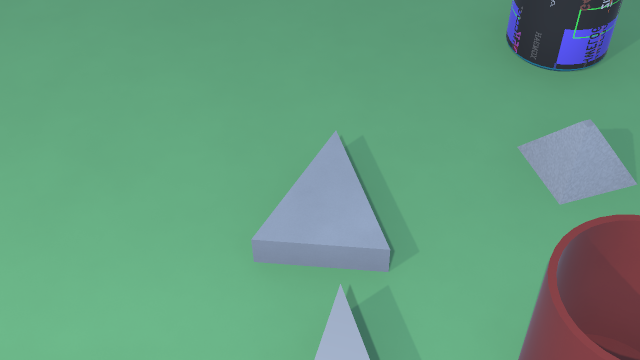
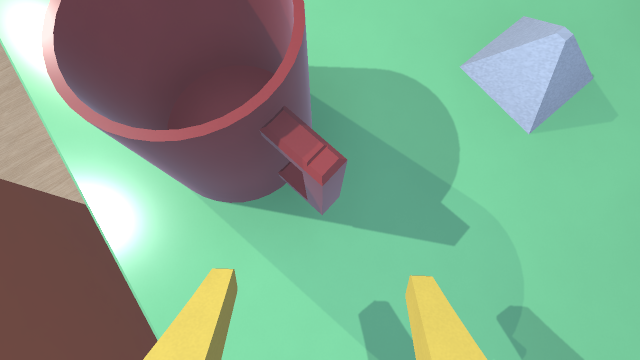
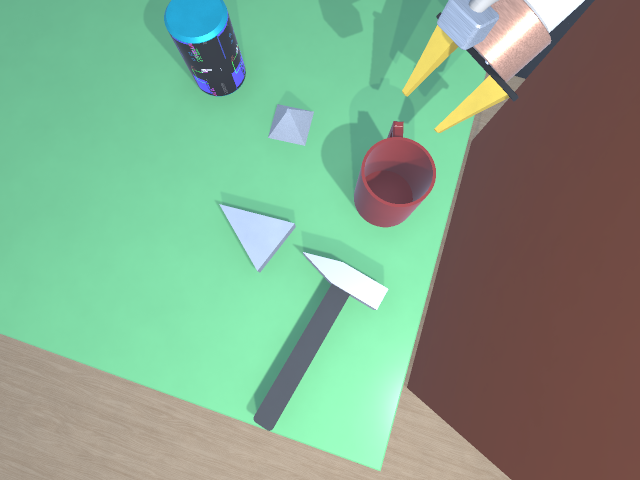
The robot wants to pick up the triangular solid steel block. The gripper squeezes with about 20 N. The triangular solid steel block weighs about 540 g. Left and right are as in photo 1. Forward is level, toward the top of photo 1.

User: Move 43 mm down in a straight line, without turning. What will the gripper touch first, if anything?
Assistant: Nothing
